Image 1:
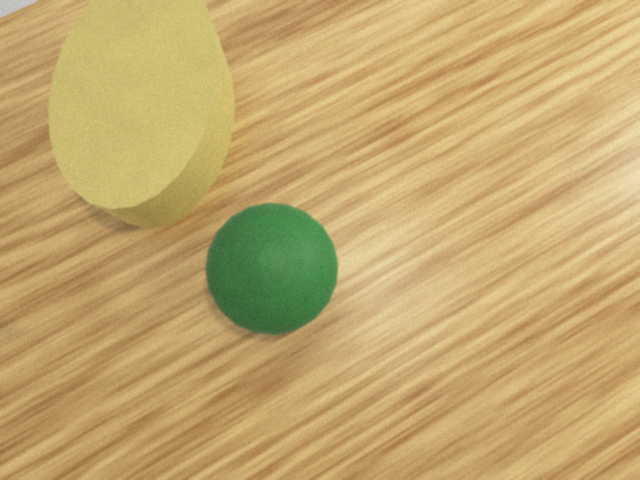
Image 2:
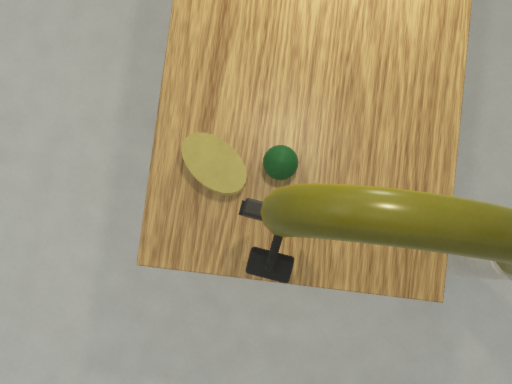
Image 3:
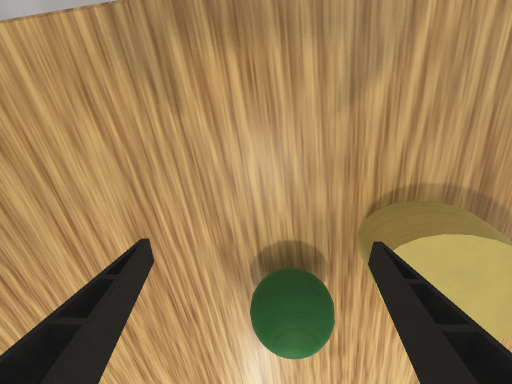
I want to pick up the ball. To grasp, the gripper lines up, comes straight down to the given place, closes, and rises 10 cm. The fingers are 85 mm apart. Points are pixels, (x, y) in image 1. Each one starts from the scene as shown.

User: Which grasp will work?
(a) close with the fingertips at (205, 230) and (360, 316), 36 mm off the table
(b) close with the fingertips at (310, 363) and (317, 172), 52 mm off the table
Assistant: (a)

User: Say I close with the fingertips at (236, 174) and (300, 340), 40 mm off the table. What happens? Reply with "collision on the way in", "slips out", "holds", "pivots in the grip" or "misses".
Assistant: holds

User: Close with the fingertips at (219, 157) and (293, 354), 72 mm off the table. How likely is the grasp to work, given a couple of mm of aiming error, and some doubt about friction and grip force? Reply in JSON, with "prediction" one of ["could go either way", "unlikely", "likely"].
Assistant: {"prediction": "unlikely"}

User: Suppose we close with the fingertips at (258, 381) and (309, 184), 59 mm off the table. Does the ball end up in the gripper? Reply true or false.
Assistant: false

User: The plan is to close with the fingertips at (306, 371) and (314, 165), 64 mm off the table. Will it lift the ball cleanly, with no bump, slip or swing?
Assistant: No

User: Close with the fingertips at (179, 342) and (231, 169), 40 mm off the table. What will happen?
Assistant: It slips out as the fingers close.

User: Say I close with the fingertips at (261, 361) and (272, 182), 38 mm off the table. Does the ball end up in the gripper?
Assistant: Yes

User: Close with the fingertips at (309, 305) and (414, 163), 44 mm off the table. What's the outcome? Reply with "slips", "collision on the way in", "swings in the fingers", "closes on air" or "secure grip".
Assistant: collision on the way in

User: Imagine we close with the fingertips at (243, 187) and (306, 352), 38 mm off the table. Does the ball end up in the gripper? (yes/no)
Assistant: yes
